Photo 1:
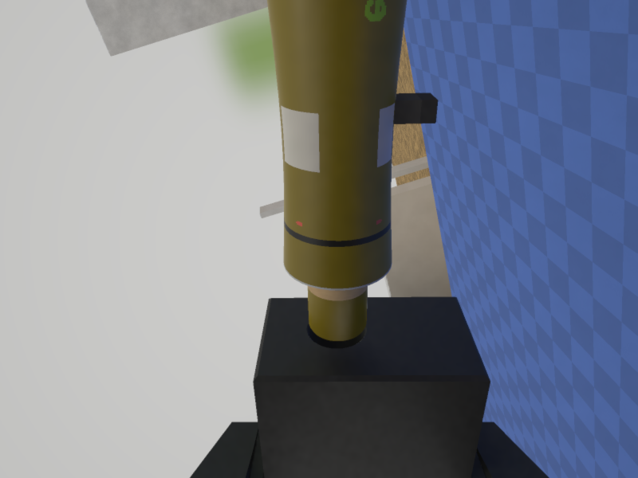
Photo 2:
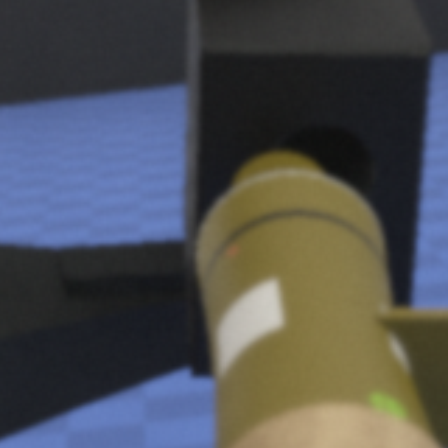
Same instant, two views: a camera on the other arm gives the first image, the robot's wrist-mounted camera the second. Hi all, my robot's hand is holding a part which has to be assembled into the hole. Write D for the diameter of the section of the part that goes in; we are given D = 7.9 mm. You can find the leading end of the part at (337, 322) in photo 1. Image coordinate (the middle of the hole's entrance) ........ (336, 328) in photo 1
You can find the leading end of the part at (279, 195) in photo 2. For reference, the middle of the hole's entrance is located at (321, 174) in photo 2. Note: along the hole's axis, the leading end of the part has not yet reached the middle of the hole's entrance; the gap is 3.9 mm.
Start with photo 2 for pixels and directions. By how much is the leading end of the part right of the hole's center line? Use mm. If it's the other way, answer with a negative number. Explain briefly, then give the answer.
Tip at (279, 195), hole at (321, 174)
Gap along the axis ≈ 3.9 mm
Pushed straight in, it lands at (276, 174)
Its miss has a component of 43.9 px left
Scale that way ≈ 12.39 px/mm
Offset = 43.9 / 12.39 = 3.5 mm
Answer: -3.5
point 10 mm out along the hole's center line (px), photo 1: (336, 271)
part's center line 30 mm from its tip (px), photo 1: (336, 100)
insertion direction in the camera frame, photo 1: [0.02, 0.88, 0.48]
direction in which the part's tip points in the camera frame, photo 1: [0.02, 0.88, 0.48]
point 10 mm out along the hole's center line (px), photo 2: (333, 231)
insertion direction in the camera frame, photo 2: [0.02, -0.34, 0.94]
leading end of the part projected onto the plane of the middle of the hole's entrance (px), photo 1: (337, 344)
